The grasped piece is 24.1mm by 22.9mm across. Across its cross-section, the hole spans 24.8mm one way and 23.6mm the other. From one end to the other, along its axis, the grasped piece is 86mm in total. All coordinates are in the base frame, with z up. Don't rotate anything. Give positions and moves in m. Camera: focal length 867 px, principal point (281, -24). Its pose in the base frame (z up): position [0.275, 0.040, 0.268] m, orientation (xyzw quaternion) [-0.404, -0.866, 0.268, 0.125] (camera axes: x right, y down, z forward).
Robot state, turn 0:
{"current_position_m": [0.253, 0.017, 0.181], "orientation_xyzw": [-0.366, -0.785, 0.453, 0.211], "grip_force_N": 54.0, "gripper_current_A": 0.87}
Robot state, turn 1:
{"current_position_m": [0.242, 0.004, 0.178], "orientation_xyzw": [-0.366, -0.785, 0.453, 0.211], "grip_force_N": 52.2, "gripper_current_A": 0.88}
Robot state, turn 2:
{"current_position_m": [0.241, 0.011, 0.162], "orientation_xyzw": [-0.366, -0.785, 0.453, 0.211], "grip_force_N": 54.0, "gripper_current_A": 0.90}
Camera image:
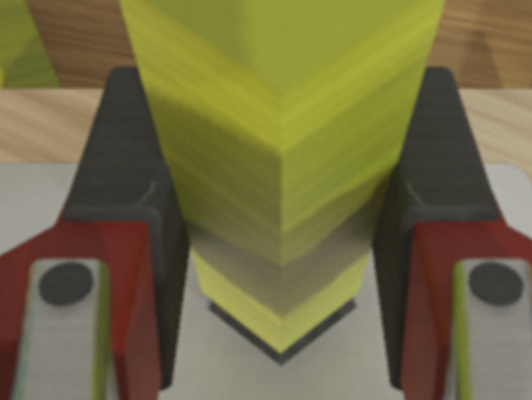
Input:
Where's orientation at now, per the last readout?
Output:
[-0.366, -0.785, 0.453, 0.211]
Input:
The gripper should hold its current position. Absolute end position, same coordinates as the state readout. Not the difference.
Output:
[0.241, 0.011, 0.162]
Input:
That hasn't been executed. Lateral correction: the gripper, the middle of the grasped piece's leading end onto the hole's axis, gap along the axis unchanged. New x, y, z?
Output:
[0.241, 0.011, 0.162]
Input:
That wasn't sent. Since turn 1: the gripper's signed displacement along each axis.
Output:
[-0.001, 0.007, -0.016]
